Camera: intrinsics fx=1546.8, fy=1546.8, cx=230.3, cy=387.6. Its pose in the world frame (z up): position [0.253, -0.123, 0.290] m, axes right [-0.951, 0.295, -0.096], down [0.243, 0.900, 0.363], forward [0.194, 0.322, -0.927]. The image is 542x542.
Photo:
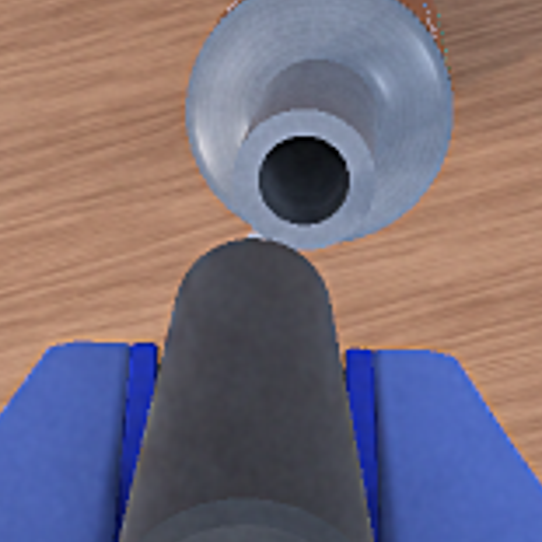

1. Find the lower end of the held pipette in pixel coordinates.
[254, 239]

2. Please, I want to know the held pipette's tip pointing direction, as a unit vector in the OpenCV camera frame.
[0.02, -0.29, 0.96]

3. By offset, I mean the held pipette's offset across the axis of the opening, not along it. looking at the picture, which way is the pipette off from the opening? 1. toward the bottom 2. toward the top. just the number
1

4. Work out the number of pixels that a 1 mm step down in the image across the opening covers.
8.3

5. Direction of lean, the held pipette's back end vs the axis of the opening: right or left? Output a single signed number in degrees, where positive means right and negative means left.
4

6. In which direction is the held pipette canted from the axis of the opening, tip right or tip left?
left

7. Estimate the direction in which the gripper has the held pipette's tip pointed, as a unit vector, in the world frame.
[0.10, 0.05, -0.99]

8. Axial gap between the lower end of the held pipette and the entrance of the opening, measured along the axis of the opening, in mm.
Can't tell exactly from nearly end-on: roughly 2 to 21 mm. A look from the side would settle it.

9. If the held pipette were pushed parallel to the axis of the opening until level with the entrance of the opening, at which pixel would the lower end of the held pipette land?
[262, 212]

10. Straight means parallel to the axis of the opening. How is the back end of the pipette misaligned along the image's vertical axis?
Tilted up

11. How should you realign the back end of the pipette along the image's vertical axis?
Tilt it down

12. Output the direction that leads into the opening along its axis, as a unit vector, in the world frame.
[0.00, 0.00, -1.00]

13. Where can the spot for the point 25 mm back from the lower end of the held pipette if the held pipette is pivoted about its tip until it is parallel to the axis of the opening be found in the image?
[233, 310]

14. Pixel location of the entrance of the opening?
[304, 181]

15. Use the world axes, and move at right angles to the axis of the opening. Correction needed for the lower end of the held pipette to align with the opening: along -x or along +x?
-x

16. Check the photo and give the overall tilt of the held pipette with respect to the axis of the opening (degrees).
6
